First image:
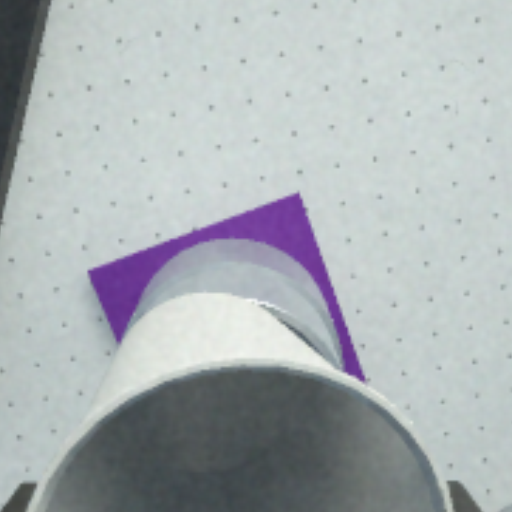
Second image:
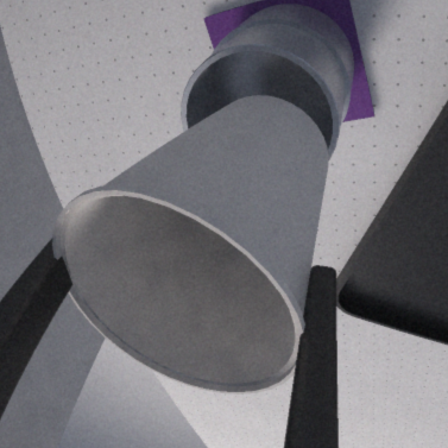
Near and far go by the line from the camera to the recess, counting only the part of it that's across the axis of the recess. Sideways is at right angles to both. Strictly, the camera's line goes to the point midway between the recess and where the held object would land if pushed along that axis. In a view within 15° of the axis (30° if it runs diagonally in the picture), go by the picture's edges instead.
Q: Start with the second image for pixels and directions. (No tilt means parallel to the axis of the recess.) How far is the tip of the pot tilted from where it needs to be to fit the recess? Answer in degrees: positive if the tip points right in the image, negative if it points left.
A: +6.3°

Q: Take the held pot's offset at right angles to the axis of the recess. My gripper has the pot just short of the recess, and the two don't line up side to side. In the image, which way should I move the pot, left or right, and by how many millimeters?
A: Left, 8.0 mm

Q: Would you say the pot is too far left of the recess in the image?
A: No

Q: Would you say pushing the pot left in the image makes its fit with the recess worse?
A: No

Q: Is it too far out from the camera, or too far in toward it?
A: Too far out from the camera, 7.0 mm.

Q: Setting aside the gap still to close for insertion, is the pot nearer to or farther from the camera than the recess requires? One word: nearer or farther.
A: farther
